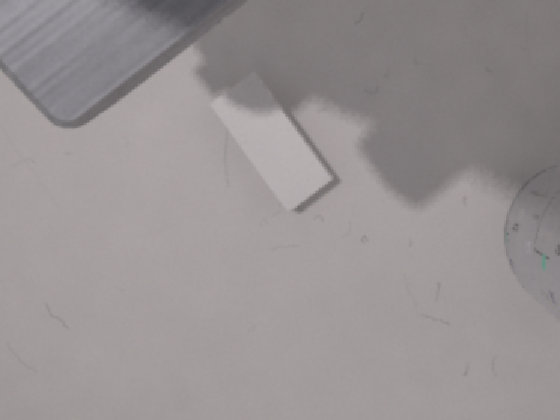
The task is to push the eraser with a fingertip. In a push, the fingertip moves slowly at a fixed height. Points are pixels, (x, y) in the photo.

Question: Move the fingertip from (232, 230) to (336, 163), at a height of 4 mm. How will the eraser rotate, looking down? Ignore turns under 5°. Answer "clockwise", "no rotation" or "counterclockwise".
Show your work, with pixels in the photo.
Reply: In the photo, it goes mostly right.
The center of mass is at (272, 141).
The push's line passes below the center of mass.
Pushing right, below the center of mass, turns it counterclockwise.
Answer: counterclockwise
